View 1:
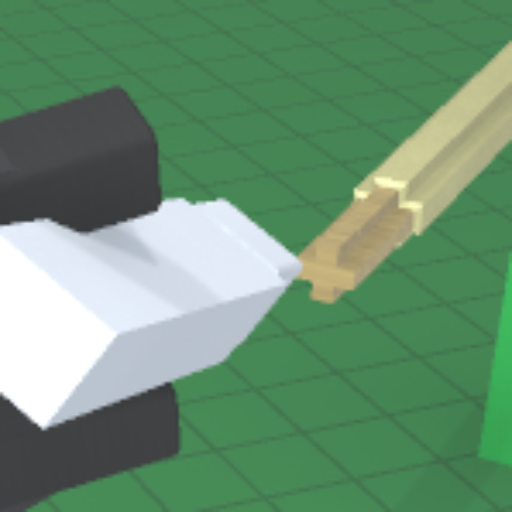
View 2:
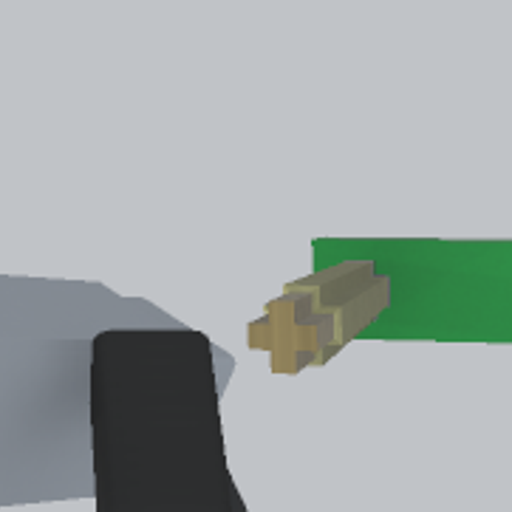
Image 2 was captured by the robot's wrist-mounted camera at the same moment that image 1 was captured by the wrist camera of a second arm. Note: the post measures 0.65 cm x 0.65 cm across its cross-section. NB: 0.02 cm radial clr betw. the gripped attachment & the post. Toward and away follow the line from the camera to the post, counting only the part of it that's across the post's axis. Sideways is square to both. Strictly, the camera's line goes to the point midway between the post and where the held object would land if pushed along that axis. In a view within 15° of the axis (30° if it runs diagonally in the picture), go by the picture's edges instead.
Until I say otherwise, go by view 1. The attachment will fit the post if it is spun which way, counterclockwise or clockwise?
counterclockwise
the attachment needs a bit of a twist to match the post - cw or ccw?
ccw
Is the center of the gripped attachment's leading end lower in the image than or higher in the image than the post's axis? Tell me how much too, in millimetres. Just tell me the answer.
higher, 6.7 mm
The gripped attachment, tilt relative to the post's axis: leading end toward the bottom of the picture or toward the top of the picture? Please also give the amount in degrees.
down, 8°
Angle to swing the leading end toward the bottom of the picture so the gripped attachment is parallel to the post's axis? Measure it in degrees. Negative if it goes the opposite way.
-8
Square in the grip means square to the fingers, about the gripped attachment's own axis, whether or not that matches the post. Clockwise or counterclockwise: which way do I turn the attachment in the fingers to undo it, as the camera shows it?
counterclockwise
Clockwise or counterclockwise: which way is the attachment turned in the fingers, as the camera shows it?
clockwise
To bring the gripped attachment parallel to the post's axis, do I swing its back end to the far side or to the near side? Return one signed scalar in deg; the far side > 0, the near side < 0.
18
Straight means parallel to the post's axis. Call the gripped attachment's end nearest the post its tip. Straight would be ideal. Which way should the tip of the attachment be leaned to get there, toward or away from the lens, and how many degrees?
Toward the lens, 18°
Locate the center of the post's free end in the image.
[324, 274]
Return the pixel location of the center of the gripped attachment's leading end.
[230, 272]
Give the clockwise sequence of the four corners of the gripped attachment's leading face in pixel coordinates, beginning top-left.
[222, 196], [306, 264], [238, 348], [156, 280]
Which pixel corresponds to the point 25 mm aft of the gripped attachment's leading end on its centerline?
[145, 294]
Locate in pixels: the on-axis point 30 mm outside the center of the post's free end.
[205, 392]
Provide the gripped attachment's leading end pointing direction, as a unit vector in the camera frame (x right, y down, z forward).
[0.49, -0.15, 0.86]
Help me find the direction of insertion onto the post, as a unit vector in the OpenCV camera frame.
[0.57, -0.44, 0.69]
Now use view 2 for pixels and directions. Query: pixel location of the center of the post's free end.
[282, 337]
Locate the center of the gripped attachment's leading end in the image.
[163, 384]
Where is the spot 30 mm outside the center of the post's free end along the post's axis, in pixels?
[238, 364]
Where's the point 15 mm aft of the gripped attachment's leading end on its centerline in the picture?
[68, 385]
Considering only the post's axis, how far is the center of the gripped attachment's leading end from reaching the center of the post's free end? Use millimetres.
19.7 mm
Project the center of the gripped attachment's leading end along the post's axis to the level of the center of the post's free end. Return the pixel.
[200, 365]
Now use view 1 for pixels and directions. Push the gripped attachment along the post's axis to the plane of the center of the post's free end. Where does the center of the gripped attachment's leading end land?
[307, 201]
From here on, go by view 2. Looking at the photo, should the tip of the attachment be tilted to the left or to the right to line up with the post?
To the left.
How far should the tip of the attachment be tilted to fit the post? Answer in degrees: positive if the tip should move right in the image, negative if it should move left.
-19°
